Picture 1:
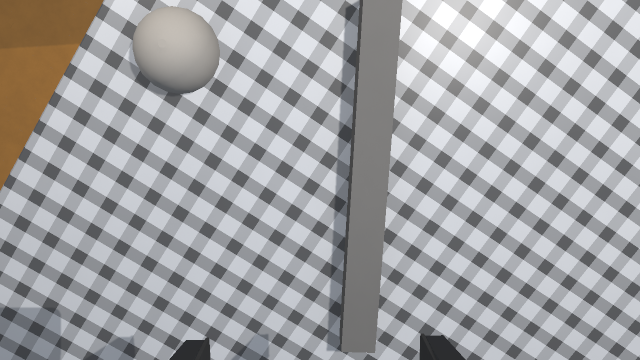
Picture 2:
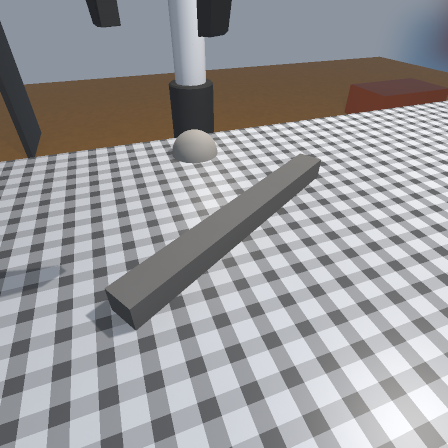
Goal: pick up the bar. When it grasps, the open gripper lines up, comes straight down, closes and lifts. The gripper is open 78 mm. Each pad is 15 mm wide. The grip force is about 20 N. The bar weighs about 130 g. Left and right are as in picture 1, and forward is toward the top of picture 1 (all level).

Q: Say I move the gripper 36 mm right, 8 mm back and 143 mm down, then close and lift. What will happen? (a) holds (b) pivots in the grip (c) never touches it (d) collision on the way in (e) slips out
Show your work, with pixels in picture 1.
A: Open fingertips: (310, 247) and (413, 245)
Their height above the table: 9 mm
Way in: clear.
The fingers overlap it by 13 mm from their tips.
Width at the pads: 26 mm
Once gripped, the pads press on it head-on.
Weight: about 130 g
Center of mass: (367, 182), 50 mm horizontally from the middle of where it's gripped
The pads can hold that.
Answer: a
